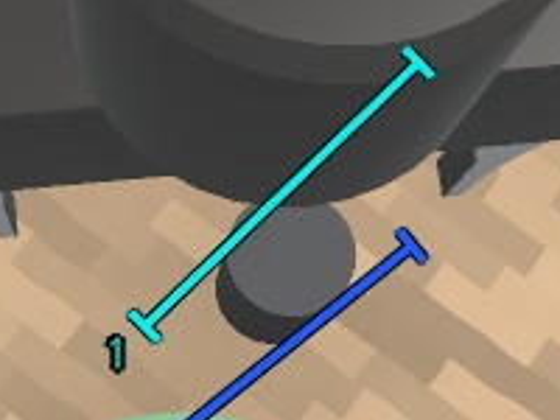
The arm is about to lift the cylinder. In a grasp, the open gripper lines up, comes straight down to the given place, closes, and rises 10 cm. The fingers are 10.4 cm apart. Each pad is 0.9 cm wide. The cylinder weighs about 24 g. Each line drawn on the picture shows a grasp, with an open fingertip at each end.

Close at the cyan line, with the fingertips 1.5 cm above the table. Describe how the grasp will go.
A finger catches its edge, and pushes it aside.
